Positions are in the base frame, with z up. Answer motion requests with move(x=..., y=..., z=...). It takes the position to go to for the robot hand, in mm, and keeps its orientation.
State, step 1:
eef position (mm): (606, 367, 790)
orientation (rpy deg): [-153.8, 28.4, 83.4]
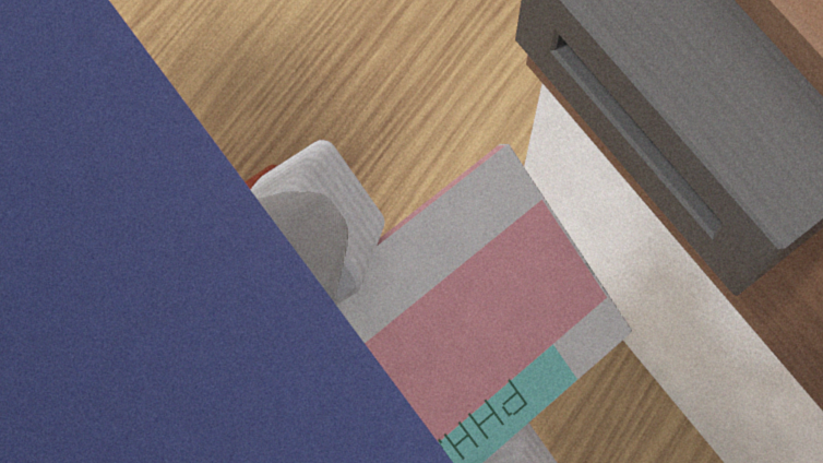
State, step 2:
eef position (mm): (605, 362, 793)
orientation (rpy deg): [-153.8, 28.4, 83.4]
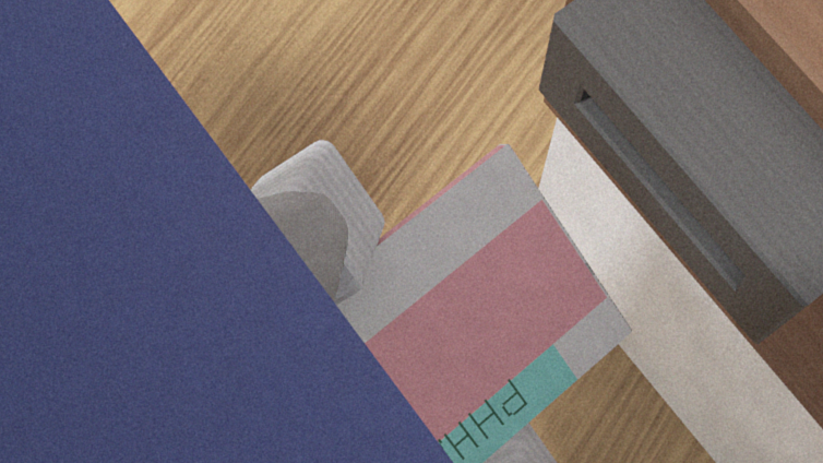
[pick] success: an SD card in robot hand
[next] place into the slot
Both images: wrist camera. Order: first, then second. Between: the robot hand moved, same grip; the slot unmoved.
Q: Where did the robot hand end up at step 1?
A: (606, 367, 790)
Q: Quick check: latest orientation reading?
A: [-153.8, 28.4, 83.4]
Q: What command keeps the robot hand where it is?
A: move(x=605, y=362, z=793)
